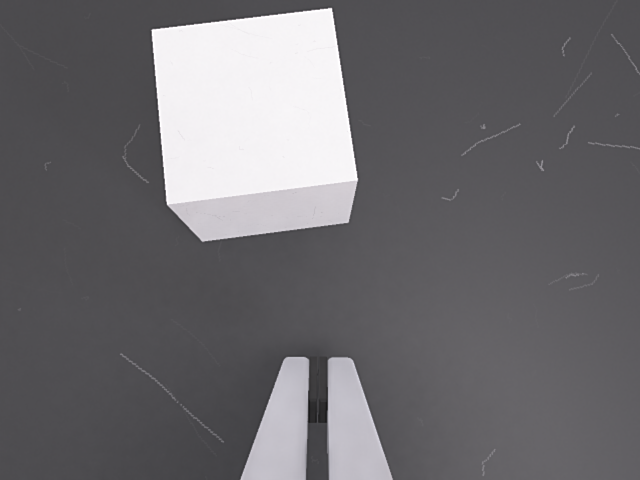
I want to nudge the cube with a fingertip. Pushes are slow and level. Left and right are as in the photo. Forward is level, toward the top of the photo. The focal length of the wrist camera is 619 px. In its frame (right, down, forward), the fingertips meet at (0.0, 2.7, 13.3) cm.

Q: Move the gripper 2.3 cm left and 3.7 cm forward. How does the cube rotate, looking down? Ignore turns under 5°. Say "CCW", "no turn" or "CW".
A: CW
